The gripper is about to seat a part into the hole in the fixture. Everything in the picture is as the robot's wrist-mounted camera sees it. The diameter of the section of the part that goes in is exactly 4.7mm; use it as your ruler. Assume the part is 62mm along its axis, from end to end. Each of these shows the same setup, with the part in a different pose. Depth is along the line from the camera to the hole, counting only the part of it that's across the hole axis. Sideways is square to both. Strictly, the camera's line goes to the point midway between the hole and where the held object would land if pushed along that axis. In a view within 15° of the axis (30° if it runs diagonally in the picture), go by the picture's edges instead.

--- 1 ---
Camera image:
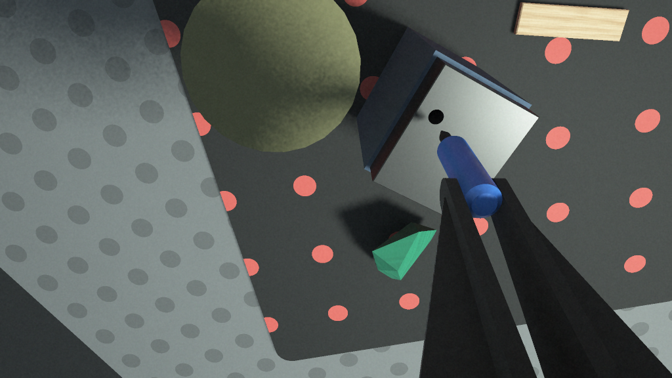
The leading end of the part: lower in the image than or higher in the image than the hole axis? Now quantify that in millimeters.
Lower, 3 mm
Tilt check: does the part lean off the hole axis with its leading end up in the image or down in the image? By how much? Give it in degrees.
Up, 1 deg
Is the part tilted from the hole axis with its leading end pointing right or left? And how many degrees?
0 deg
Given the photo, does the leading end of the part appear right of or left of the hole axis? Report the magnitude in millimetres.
Right, 1 mm

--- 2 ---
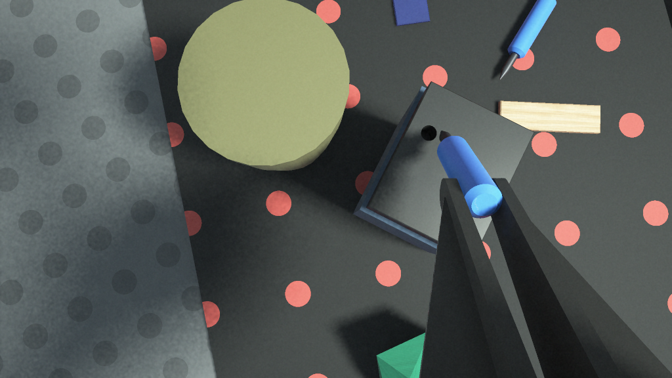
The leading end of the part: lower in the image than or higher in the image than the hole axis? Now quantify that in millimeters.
0 mm
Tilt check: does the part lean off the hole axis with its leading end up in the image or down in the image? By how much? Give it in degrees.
Up, 31 deg
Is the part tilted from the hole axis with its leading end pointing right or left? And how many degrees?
0 deg
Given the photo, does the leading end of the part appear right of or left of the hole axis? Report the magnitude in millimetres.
Right, 4 mm

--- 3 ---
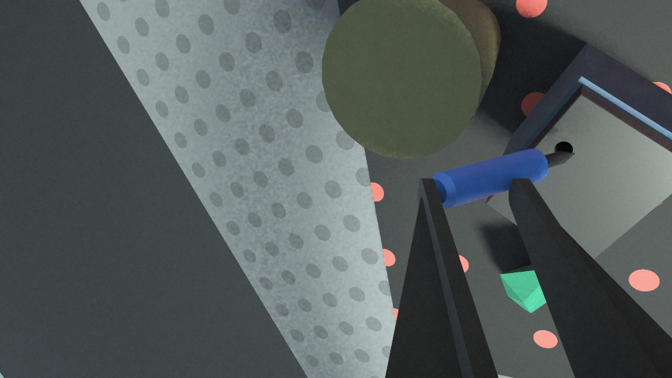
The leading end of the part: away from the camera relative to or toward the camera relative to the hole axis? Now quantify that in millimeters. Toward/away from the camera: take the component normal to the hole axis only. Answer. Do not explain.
Toward, 3 mm
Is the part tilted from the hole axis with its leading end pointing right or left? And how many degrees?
Right, 35 deg
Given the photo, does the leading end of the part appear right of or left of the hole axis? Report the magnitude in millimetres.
Right, 4 mm

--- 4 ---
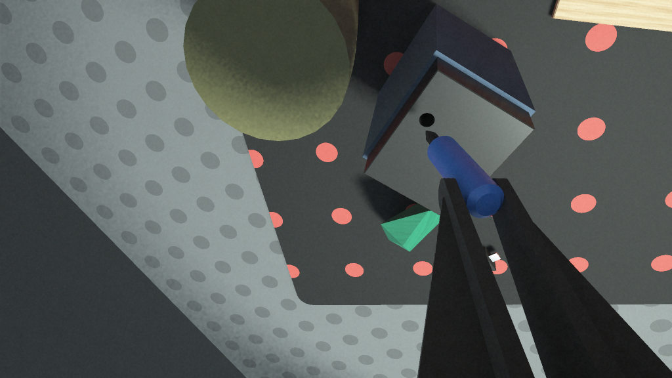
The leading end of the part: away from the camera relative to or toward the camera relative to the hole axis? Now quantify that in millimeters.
0 mm
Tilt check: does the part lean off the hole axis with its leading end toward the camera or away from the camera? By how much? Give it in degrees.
Away, 6 deg
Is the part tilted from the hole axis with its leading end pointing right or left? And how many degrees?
Left, 17 deg
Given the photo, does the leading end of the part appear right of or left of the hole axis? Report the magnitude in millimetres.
0 mm

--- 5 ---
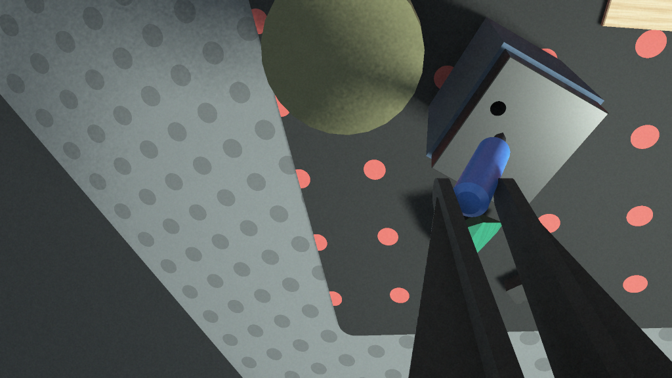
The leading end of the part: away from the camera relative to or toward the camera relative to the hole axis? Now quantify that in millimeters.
Away, 4 mm
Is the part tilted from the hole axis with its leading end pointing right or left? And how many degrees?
Right, 14 deg
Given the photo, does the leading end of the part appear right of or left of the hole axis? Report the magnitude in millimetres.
Left, 2 mm
